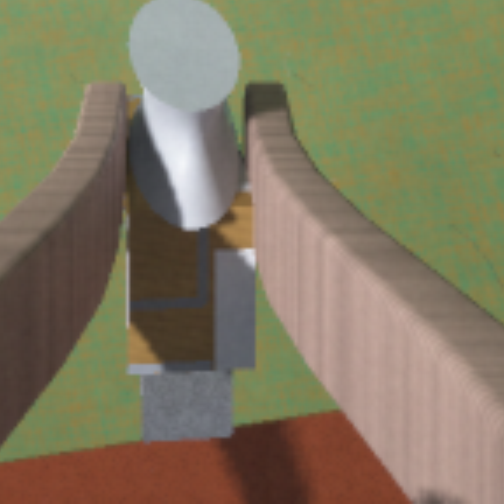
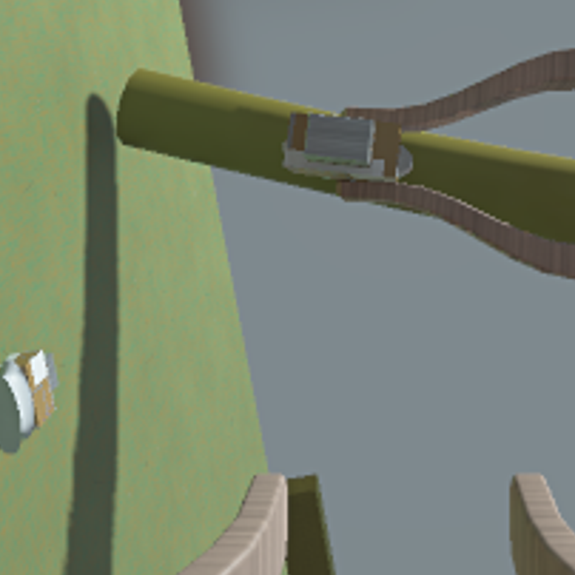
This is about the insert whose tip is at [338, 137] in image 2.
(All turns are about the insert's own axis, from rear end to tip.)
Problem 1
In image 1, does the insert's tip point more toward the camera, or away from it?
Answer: Away
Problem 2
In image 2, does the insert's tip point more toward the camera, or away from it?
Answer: Toward
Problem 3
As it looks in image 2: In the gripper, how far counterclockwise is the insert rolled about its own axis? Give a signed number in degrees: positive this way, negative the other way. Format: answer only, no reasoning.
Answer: -4
